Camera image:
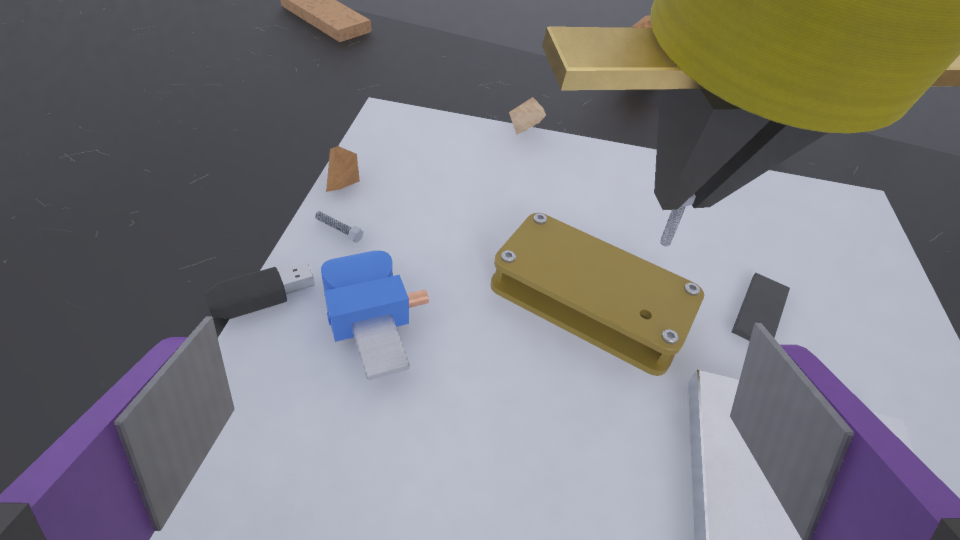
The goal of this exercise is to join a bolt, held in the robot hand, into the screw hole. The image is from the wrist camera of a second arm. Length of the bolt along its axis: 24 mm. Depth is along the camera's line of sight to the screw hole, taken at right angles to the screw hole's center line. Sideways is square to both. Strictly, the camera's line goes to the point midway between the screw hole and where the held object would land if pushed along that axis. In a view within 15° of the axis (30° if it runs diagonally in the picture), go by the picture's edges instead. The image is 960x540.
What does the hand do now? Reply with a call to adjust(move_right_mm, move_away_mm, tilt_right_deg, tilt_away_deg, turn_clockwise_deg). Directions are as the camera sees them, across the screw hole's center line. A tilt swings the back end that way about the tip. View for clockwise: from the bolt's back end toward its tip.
adjust(5.1, -10.2, 3, 3, 0)
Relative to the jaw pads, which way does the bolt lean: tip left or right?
right
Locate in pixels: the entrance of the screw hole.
(645, 314)
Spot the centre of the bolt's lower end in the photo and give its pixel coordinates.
(665, 243)
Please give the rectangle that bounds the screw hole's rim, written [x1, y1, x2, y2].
[639, 309, 651, 319]
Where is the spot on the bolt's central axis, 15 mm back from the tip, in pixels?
(677, 211)
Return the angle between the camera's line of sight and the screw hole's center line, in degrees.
44°
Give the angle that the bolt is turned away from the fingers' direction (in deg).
8°
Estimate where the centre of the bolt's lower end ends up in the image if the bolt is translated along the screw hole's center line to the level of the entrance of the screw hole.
(641, 291)
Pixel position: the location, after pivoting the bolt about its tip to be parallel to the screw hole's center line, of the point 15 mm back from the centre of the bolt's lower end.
(680, 211)
